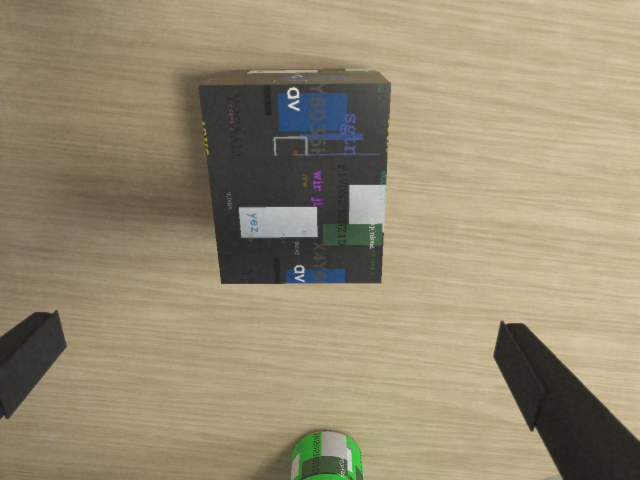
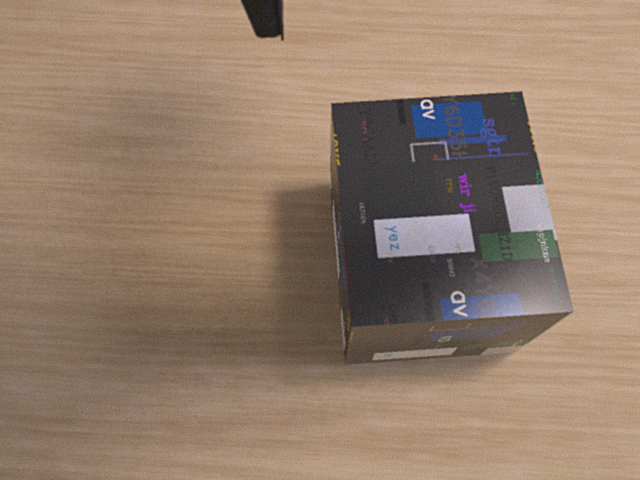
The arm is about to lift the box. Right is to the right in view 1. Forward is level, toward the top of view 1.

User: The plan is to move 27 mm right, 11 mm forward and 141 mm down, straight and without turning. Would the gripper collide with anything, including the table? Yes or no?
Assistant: Yes
